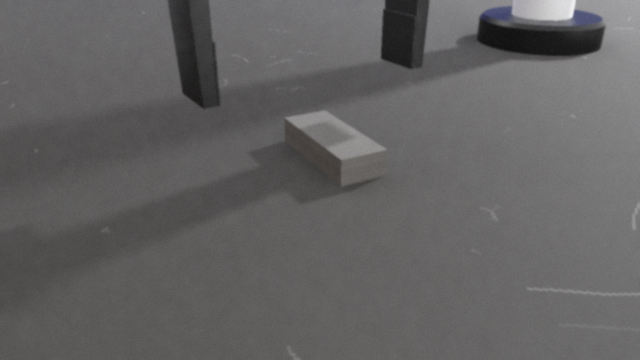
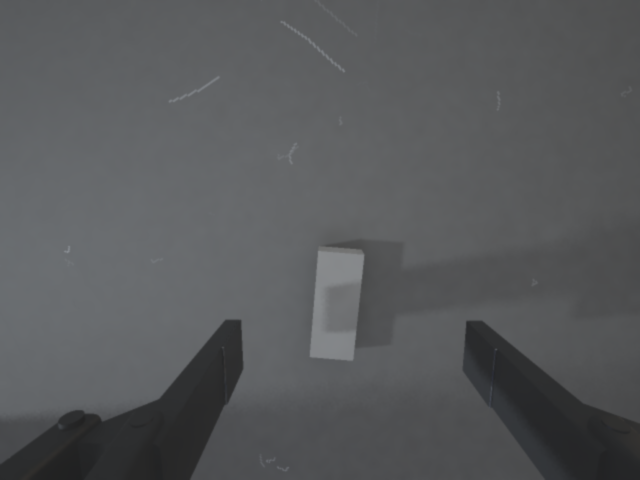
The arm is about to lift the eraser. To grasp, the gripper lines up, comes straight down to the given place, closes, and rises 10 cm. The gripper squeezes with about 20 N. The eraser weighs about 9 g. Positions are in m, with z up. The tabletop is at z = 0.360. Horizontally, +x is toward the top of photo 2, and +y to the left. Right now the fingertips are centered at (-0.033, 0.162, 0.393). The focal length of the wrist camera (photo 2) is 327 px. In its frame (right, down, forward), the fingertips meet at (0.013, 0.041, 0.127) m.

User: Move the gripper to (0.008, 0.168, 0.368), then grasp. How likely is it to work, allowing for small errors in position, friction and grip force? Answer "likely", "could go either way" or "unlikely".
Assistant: could go either way

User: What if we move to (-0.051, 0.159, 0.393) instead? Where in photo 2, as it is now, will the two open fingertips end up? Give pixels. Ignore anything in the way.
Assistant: (251, 384) and (468, 386)

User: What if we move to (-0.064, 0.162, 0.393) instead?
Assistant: (245, 414) and (459, 416)
